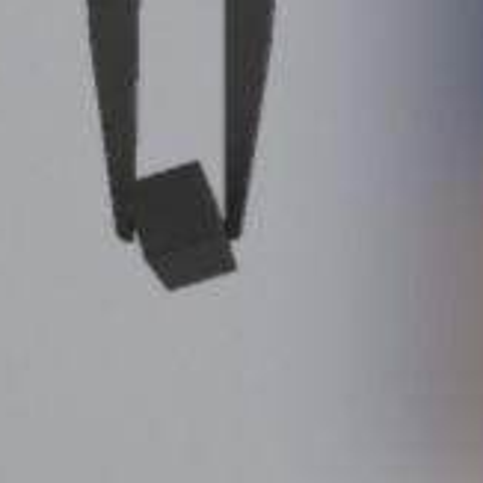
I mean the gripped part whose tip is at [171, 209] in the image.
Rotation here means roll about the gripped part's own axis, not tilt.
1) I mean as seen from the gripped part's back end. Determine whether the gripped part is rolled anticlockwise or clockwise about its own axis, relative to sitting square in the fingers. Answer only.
clockwise
